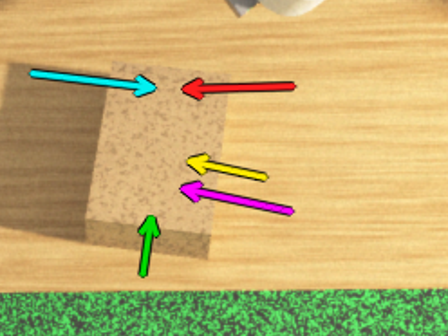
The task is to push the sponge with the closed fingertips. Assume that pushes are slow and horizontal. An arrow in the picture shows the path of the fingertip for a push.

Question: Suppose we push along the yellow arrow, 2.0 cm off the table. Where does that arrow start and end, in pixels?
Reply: From (264, 177) to (190, 161)

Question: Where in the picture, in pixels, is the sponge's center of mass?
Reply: (159, 158)

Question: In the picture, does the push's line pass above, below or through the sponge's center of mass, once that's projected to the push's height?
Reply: Through it

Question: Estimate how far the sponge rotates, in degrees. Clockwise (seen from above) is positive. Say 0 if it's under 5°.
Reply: 0
